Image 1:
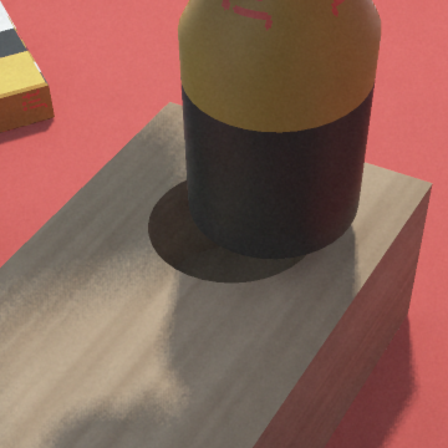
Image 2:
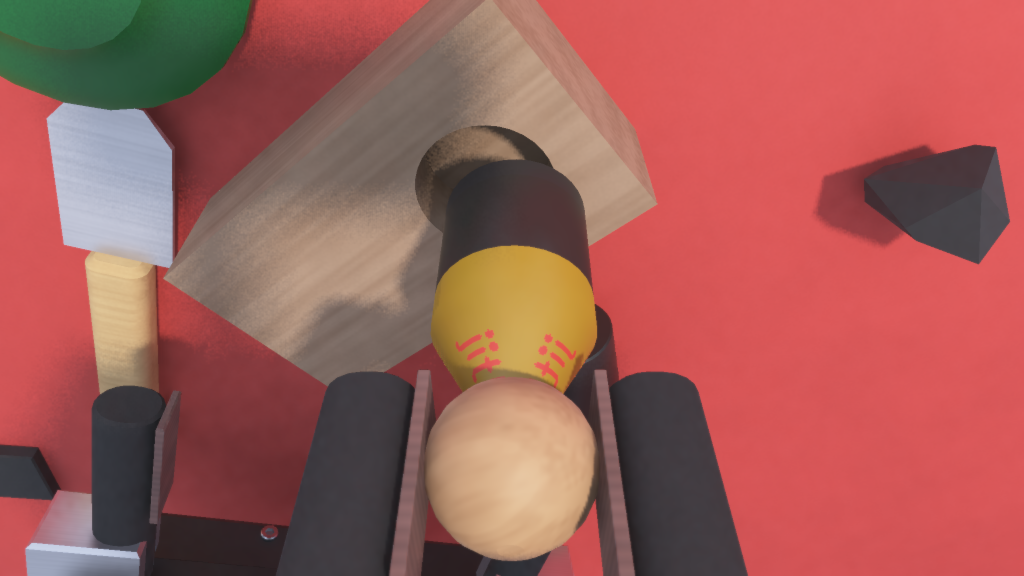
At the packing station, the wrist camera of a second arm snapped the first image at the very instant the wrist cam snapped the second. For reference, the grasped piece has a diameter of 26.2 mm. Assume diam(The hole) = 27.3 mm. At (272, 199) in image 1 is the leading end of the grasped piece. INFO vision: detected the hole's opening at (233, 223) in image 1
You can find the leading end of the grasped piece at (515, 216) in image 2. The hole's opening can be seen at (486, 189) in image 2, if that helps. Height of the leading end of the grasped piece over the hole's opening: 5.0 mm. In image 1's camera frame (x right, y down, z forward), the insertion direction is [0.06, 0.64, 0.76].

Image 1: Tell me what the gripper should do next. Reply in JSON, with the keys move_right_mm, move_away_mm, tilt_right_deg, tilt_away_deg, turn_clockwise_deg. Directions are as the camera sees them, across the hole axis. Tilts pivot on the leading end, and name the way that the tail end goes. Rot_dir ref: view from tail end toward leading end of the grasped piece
{"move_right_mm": -6.2, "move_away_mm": 0.4, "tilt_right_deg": 0, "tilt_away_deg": 3, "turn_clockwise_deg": 0}
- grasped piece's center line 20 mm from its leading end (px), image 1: (276, 91)
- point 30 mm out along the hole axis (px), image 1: (230, 53)
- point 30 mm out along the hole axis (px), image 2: (481, 293)
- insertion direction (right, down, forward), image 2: [-0.01, -0.66, 0.75]
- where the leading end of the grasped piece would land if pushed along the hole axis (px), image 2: (515, 201)
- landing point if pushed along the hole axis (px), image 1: (272, 224)
